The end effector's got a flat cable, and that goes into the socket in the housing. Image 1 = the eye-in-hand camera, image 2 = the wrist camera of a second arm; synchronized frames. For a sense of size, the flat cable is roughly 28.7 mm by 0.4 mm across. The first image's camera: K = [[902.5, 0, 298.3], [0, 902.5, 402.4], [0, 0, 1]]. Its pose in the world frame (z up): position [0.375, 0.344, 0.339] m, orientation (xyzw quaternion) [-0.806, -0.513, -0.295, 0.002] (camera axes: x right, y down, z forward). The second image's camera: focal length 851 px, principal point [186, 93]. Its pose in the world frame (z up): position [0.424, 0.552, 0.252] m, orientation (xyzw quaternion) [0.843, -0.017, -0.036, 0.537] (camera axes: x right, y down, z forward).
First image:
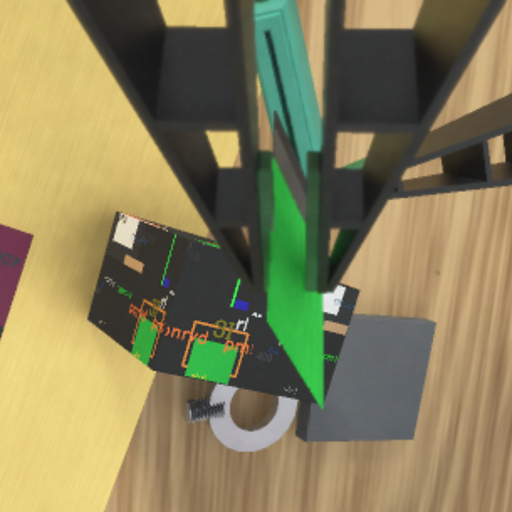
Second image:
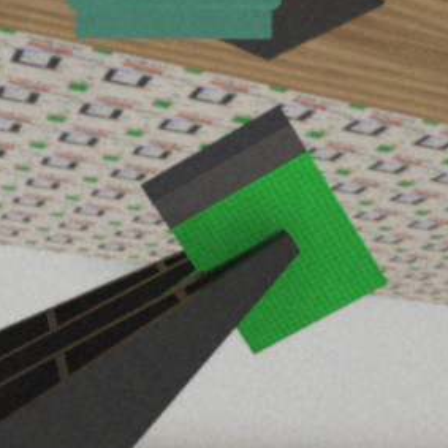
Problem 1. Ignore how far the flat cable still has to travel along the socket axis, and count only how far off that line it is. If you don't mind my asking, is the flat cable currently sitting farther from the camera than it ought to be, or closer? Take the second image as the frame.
closer
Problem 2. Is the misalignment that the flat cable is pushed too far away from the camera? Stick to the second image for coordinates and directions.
No
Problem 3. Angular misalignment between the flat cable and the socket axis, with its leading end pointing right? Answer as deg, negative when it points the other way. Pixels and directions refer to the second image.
-32
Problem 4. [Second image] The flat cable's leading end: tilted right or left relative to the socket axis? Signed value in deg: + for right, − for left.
-32
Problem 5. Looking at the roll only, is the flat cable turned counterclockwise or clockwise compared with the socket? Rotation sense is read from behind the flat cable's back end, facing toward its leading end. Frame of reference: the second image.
Counterclockwise
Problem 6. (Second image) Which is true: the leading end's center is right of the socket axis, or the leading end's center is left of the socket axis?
Right
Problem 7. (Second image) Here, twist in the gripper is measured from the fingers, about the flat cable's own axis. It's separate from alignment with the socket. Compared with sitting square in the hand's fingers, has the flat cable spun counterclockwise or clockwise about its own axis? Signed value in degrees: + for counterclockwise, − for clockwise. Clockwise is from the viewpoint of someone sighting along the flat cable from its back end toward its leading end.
17
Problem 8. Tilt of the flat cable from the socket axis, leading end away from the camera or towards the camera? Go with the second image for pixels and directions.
Towards
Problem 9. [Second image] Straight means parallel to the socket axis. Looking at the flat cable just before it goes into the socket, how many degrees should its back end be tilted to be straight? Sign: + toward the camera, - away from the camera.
+7°
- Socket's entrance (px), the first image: [285, 112]
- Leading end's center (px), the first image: [300, 169]
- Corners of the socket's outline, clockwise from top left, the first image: [264, 33], [269, 31], [304, 184], [299, 186]
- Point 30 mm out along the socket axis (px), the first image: [274, 154]
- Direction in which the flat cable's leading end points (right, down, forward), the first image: [0.01, -0.89, 0.46]
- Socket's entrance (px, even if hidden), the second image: [173, 37]
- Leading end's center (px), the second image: [208, 145]
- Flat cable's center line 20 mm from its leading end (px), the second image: [266, 234]
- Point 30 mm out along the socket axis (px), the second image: [173, 202]
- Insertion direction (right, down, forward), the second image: [0.00, -0.99, -0.13]
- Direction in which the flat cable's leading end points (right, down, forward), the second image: [-0.53, -0.82, -0.21]
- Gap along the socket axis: 18.9 mm
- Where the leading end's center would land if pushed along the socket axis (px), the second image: [209, 38]
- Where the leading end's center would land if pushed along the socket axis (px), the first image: [304, 141]
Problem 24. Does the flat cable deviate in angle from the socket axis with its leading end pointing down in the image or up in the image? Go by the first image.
Up
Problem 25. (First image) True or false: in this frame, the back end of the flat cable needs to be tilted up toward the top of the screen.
True
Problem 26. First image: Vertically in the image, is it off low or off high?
Low
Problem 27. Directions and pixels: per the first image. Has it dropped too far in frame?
Yes
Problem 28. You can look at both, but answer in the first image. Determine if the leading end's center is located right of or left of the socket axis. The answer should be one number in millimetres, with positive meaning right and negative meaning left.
3.7
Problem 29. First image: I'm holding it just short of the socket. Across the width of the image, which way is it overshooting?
To the right.
